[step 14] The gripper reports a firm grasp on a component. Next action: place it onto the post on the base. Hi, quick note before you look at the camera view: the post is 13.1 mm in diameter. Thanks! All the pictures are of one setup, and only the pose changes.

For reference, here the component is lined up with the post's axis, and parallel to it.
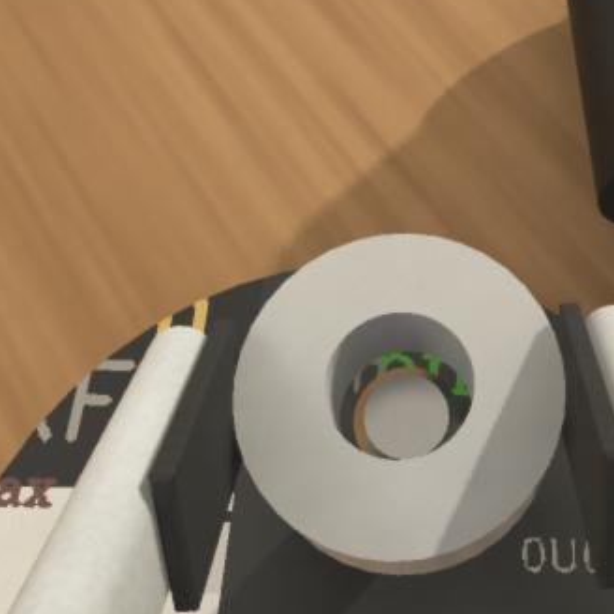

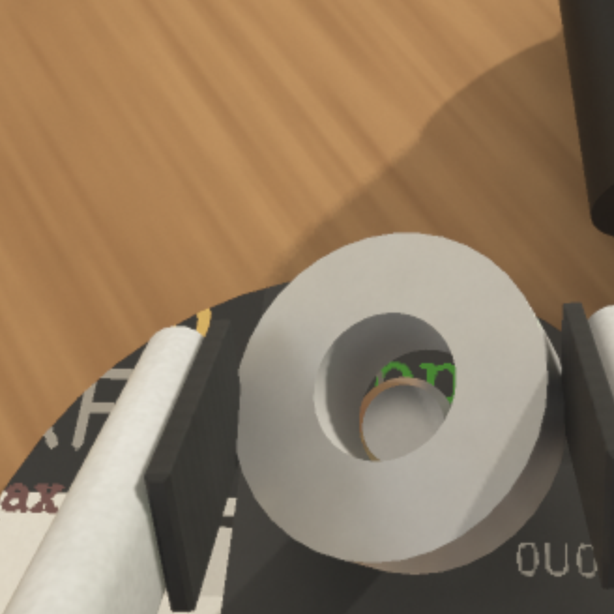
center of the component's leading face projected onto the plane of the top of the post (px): [423, 424]

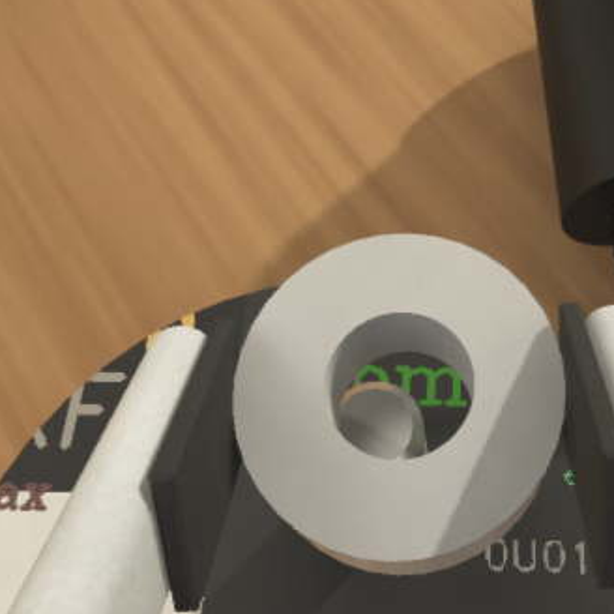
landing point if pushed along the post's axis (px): [410, 435]

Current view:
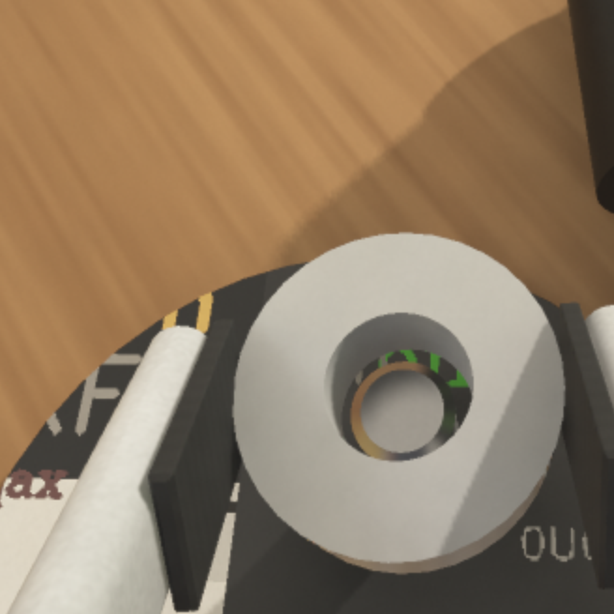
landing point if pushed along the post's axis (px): [409, 417]

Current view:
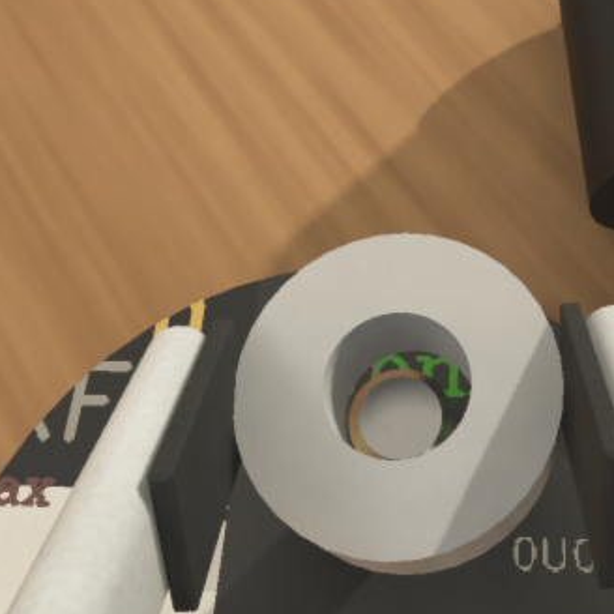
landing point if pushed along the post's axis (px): [412, 420]

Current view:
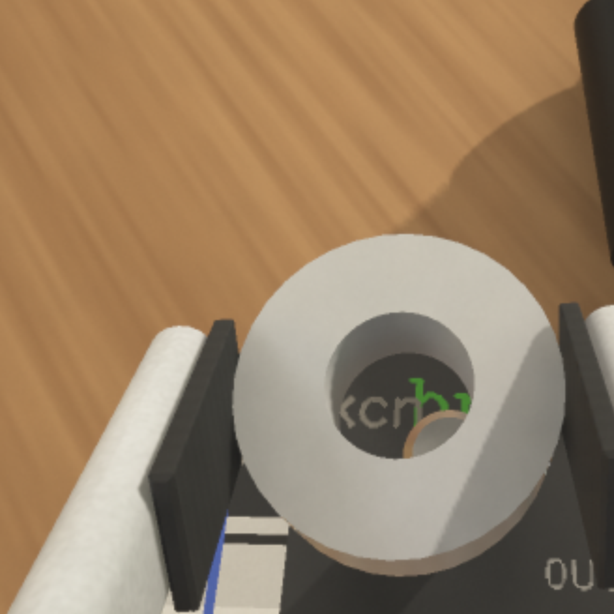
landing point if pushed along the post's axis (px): [414, 455]

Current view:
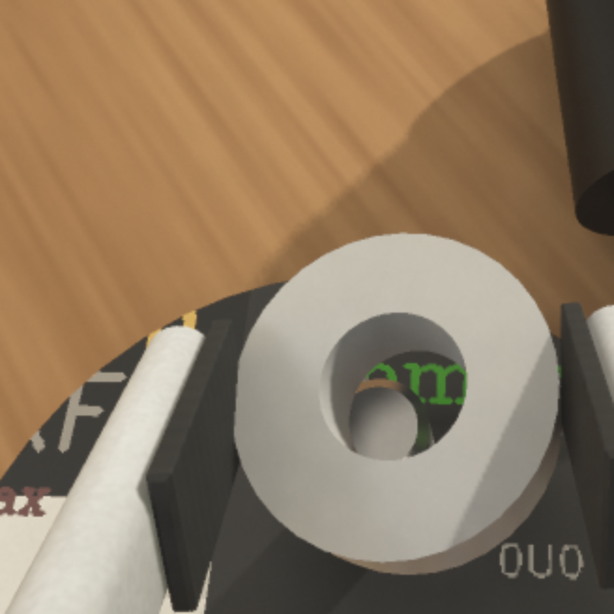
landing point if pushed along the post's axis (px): [417, 423]

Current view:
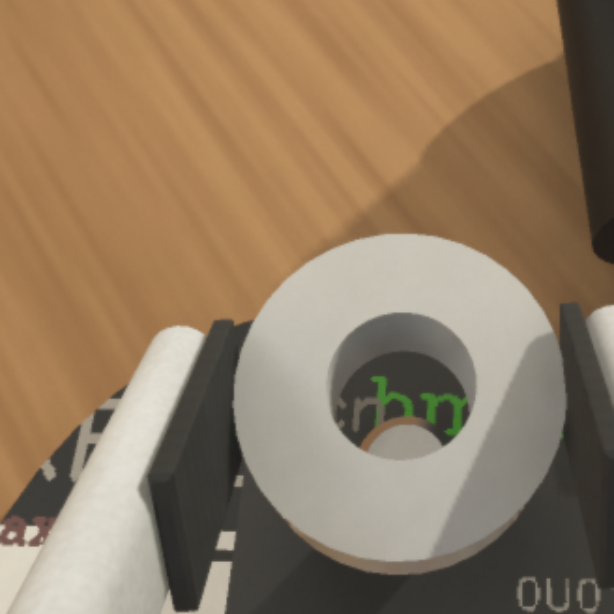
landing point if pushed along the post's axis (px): [405, 427]
